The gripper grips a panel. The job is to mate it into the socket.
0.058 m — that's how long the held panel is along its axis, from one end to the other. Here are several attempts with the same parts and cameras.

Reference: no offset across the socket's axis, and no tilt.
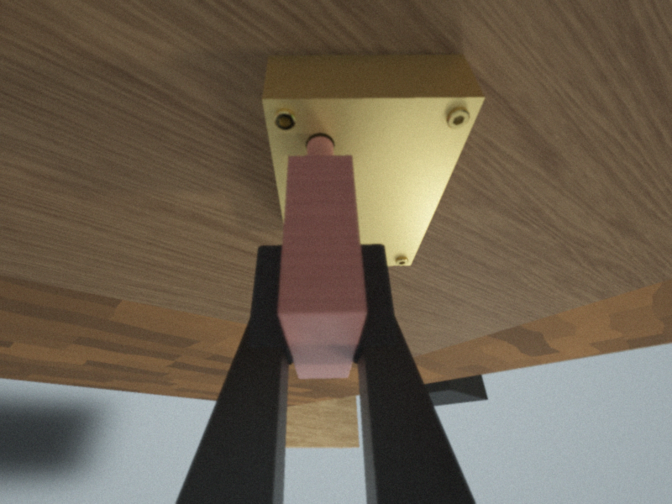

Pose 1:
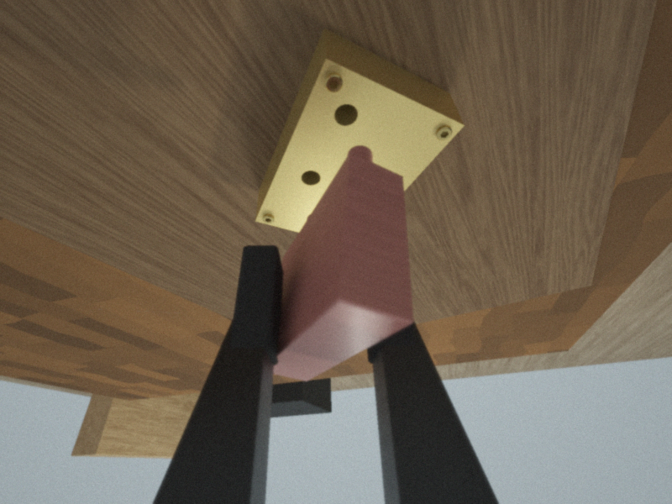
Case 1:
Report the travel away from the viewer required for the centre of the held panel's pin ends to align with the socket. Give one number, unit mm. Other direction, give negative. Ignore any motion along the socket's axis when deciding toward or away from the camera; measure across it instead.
4
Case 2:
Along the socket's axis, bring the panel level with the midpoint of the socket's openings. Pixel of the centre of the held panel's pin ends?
(332, 140)
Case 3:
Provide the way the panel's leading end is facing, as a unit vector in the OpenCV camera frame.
[0.09, -0.80, 0.59]
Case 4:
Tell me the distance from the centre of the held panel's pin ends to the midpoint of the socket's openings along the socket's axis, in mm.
28

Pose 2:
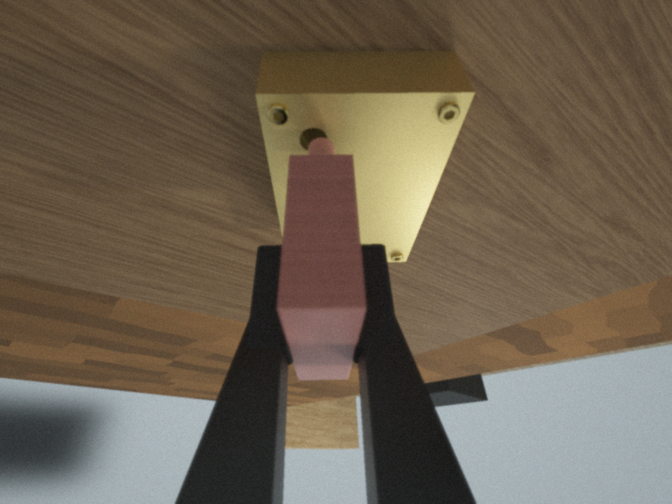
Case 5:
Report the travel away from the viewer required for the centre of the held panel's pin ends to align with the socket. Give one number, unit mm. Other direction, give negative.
-1
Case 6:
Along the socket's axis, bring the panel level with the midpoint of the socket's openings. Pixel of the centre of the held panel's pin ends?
(321, 181)
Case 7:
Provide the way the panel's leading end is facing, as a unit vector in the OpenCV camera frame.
[-0.01, -0.83, 0.56]
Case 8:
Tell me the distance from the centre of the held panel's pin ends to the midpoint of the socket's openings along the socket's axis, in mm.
3

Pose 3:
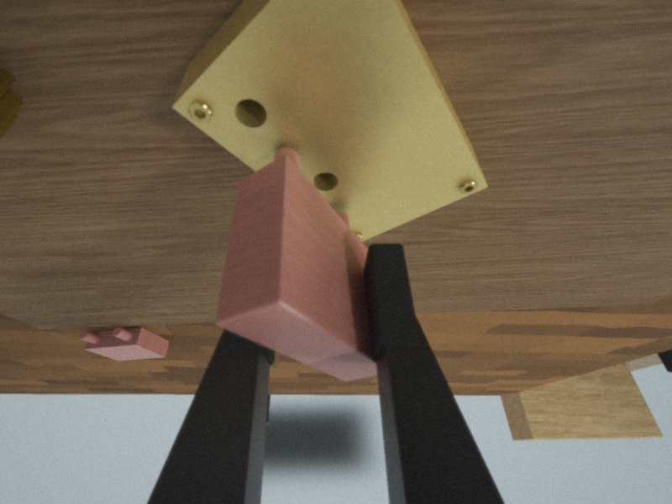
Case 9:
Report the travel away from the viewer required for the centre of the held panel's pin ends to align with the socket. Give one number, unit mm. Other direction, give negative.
-15
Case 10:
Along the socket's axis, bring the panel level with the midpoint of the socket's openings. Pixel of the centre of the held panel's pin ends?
(315, 186)
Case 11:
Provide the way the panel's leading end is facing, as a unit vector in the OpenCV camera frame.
[-0.04, -0.81, 0.59]
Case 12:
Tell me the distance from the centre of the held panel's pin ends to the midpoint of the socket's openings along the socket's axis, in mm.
2

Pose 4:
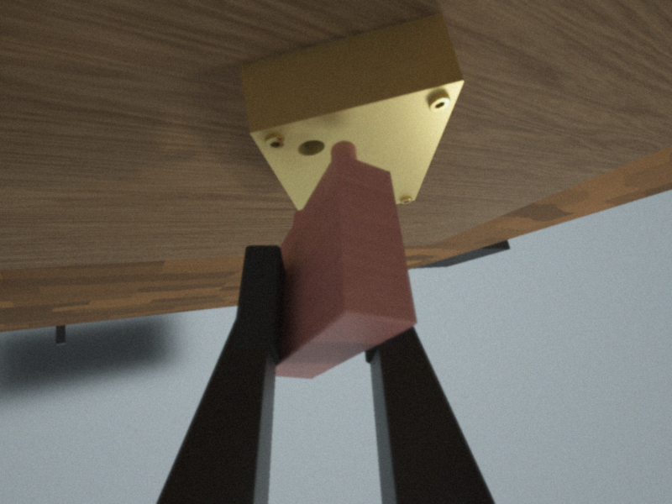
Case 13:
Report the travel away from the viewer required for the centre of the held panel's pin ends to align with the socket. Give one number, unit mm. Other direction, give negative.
6
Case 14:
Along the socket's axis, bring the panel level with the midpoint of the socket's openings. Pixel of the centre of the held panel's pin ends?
(316, 163)
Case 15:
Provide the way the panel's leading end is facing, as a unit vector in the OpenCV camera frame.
[-0.02, -0.84, 0.54]
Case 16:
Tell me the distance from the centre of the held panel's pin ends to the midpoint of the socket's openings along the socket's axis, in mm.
9

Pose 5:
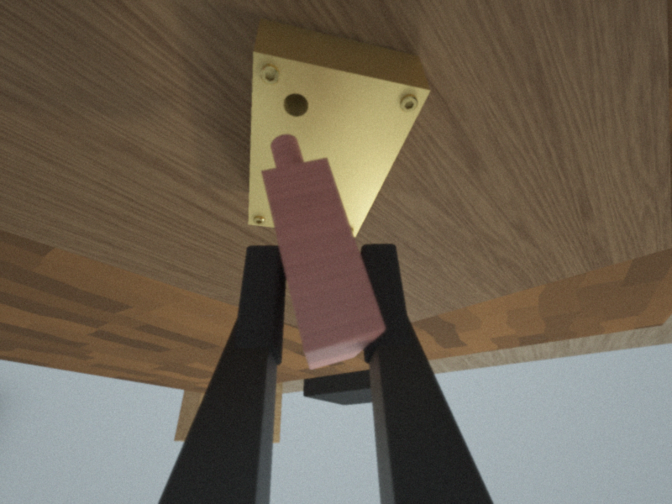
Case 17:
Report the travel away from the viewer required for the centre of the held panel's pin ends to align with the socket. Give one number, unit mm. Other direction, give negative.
8
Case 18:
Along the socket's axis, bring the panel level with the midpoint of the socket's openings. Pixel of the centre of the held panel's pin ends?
(291, 127)
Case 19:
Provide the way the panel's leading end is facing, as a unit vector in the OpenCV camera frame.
[-0.26, -0.89, 0.37]
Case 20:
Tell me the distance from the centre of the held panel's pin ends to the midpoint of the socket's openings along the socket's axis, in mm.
27

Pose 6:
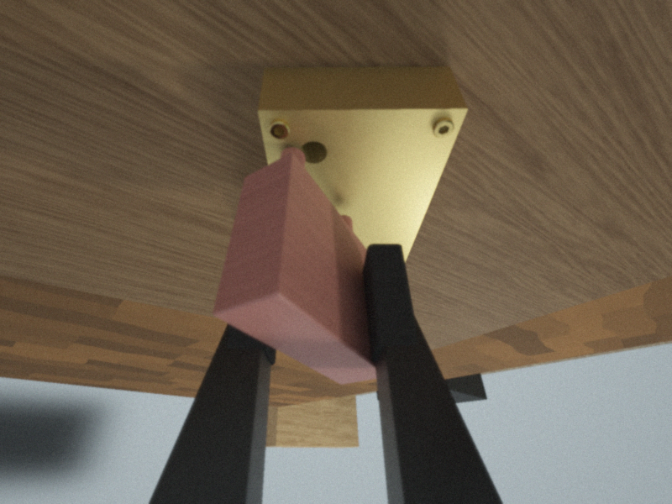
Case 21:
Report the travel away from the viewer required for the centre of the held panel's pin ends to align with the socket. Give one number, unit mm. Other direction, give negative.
2
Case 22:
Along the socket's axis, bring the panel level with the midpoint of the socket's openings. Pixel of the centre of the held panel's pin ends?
(319, 186)
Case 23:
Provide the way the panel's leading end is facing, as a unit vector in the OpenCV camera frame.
[0.00, -0.79, 0.61]
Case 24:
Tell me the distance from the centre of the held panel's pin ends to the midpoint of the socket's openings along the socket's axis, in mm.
3

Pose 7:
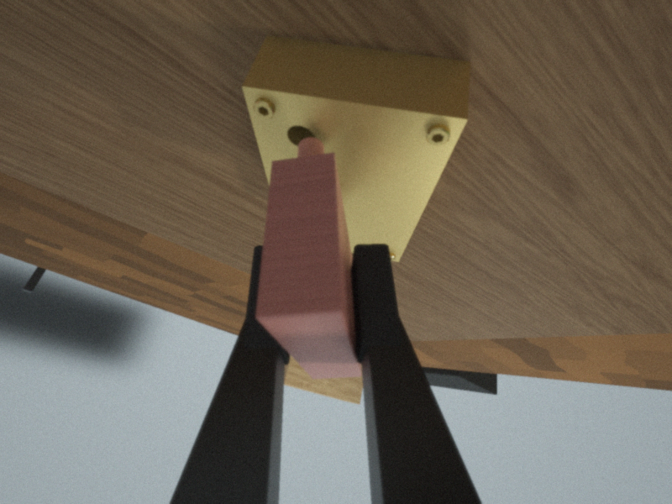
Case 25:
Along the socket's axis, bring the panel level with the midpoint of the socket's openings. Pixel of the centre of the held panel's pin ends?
(323, 177)
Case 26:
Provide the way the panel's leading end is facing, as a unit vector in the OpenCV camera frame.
[-0.02, -0.84, 0.54]
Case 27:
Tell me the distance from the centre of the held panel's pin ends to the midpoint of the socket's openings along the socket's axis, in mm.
4
